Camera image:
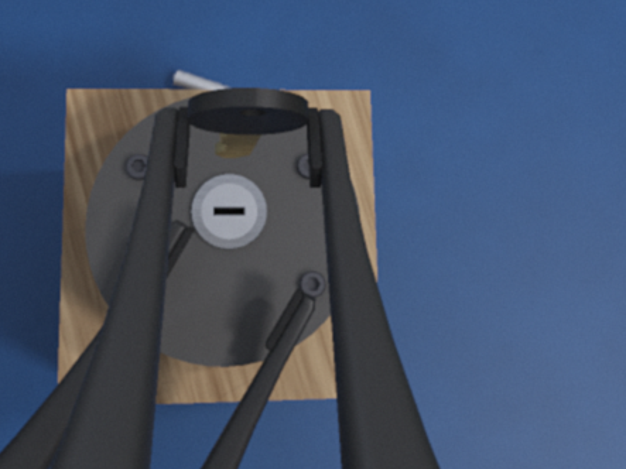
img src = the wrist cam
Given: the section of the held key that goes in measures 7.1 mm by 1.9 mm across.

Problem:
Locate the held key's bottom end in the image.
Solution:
(229, 153)

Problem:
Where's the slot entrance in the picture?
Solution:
(229, 211)

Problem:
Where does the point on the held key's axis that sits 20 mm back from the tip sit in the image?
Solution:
(240, 128)

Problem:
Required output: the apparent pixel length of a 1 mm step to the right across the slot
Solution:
4.3

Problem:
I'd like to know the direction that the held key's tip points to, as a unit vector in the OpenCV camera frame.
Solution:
[-0.18, 0.23, 0.96]

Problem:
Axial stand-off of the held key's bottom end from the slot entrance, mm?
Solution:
Can't tell exactly from nearly end-on: roughly 42 to 66 mm. A side view would settle it.

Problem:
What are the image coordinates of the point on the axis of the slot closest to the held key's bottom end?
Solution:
(238, 173)

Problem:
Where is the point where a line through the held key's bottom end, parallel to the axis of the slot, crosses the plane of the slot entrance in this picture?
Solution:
(221, 194)

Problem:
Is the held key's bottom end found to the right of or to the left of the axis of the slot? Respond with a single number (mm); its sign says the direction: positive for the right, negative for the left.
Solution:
-1.8

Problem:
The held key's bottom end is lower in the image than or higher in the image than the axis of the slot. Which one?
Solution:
Higher

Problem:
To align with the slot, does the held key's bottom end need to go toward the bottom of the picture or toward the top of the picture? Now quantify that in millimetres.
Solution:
3.9 mm down

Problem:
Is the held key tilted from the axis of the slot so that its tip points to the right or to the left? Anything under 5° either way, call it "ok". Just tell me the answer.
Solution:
ok

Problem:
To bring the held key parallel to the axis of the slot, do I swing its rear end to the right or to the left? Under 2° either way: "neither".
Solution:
Left

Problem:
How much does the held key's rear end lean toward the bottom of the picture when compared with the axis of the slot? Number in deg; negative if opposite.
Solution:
0
